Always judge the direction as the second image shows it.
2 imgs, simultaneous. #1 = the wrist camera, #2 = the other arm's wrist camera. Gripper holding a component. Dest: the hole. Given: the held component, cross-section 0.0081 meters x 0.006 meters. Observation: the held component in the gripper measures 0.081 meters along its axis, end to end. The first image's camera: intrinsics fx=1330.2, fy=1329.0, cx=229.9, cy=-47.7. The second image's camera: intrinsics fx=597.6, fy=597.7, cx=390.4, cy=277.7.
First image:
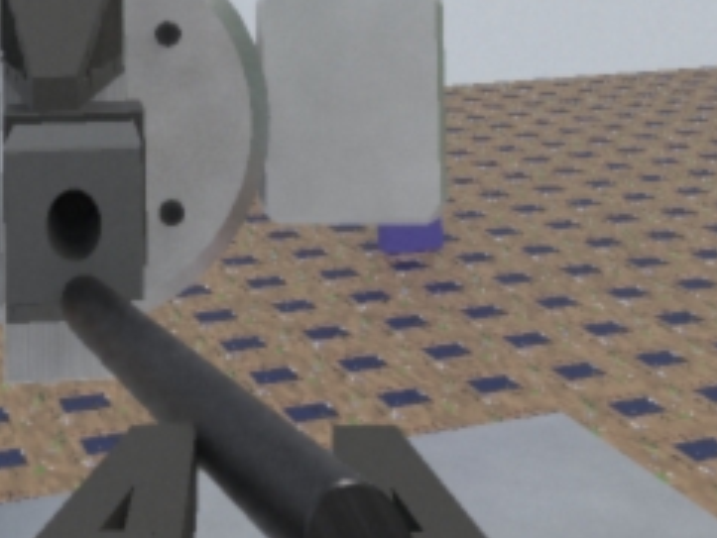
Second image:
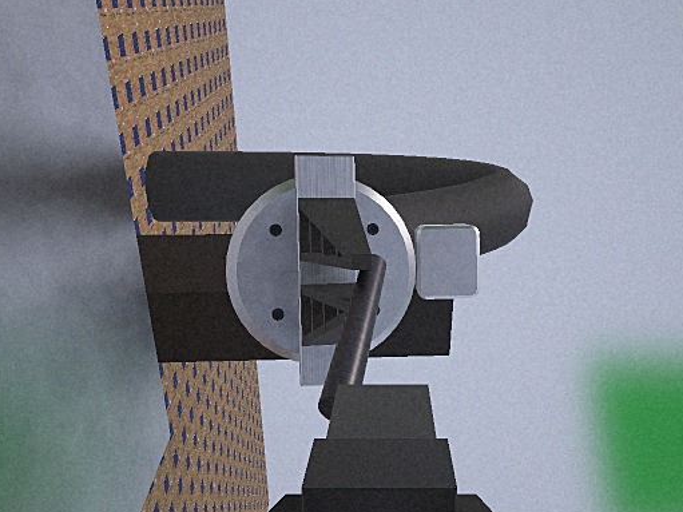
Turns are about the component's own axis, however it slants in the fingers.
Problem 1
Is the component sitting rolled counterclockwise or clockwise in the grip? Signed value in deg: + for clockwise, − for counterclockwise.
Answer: +28.0
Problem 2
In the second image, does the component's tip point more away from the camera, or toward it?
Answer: toward
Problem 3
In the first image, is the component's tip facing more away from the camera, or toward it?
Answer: away
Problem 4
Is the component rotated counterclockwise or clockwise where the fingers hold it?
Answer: clockwise
